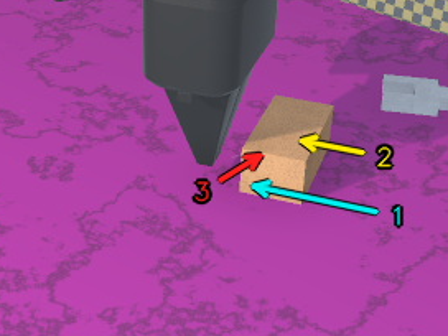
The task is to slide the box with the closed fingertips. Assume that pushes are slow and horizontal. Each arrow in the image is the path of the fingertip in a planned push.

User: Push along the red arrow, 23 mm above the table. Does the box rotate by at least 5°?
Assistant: No.
